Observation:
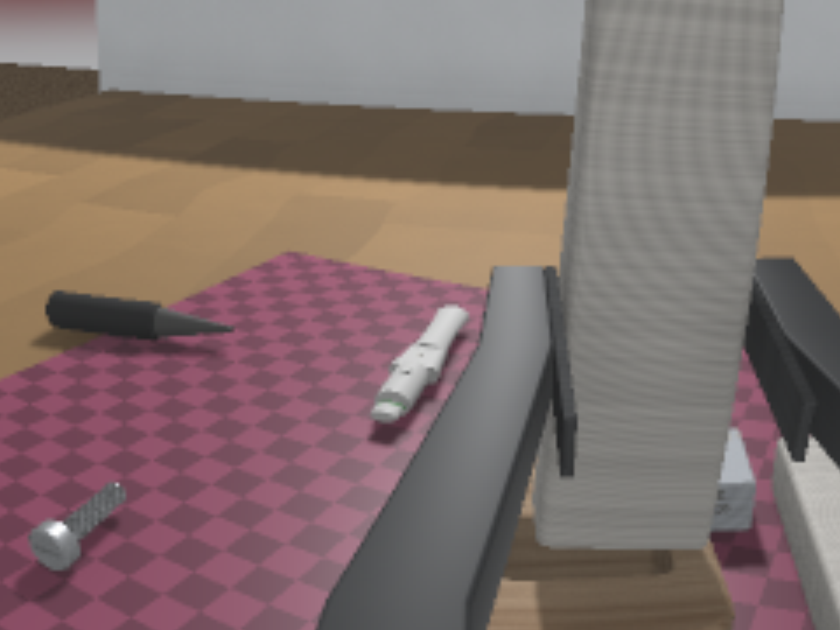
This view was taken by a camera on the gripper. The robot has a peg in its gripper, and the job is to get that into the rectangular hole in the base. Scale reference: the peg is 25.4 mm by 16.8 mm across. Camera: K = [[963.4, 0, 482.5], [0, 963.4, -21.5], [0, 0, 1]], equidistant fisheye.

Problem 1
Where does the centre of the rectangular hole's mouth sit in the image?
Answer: [583, 545]

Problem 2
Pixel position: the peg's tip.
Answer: [617, 521]

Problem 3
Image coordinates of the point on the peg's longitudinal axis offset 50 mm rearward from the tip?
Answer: [660, 209]

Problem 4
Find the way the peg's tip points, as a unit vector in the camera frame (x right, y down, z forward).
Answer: [-0.09, 1.00, -0.03]

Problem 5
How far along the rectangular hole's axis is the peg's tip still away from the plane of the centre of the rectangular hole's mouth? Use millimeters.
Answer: 4 mm

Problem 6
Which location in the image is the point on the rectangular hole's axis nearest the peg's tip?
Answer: [585, 523]

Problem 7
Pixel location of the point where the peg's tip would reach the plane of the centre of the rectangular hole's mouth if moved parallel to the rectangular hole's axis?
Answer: [615, 543]

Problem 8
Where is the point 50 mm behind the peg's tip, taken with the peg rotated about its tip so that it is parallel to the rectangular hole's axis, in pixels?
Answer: [633, 216]

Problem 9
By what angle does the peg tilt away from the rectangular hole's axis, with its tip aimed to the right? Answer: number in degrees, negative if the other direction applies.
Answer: -4

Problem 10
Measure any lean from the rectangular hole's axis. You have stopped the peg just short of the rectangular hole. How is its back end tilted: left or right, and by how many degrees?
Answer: Right, 4°

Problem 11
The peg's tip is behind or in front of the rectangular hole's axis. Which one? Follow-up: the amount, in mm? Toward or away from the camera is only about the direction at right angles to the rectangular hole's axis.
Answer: Behind, 1 mm

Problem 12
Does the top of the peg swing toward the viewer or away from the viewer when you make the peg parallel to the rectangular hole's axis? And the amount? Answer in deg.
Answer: Toward, 5°

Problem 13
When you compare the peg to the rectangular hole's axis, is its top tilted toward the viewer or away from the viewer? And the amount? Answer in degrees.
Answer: Away, 5°

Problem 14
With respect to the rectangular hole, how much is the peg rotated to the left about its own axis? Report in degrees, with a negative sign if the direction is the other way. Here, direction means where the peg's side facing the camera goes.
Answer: 0

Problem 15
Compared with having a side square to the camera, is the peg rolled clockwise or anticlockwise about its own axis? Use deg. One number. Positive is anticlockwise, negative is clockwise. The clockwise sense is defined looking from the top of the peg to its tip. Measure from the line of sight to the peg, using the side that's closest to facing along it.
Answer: 12
